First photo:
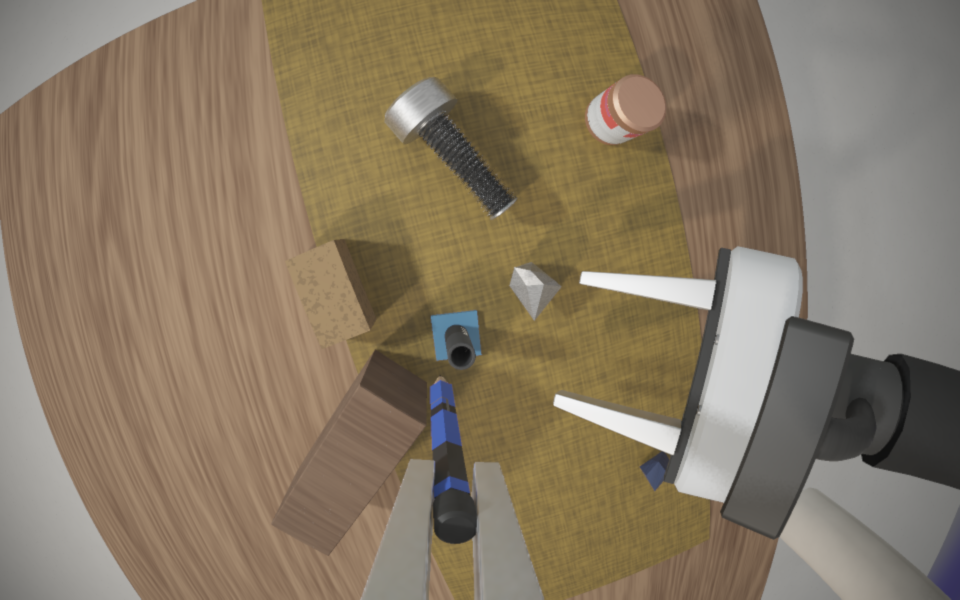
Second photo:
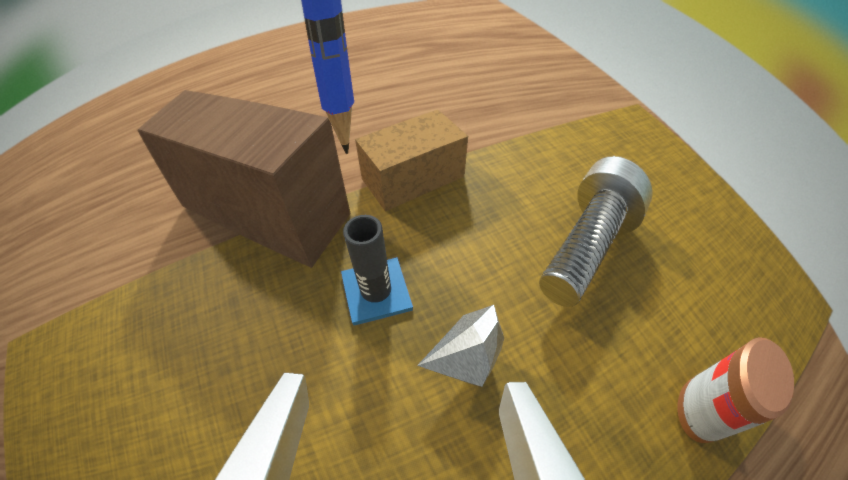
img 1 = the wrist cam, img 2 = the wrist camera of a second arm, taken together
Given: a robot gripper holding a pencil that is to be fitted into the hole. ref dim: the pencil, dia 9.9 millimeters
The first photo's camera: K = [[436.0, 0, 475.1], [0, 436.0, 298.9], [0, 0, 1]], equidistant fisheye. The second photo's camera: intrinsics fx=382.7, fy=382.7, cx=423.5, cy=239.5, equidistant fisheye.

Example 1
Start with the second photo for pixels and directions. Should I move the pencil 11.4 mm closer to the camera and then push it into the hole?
Yes. It's already straight, so go ahead.
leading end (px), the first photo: [440, 376]
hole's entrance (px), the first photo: [461, 356]
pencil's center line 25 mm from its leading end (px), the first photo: [442, 397]
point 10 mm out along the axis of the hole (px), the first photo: [463, 362]
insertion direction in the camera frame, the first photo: [-0.10, -0.16, 0.98]
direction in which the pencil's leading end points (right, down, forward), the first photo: [-0.11, -0.16, 0.98]
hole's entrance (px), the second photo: [362, 229]
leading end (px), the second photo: [346, 153]
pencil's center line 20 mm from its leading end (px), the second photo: [337, 102]
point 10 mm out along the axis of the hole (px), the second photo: [358, 210]
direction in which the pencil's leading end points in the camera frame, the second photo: [0.00, 0.60, 0.80]
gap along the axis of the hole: 26.0 mm
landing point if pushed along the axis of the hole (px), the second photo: [357, 206]
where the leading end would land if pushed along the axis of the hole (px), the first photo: [438, 358]
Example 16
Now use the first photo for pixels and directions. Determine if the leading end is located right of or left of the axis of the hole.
left
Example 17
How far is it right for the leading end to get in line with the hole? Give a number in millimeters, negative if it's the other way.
+11.4
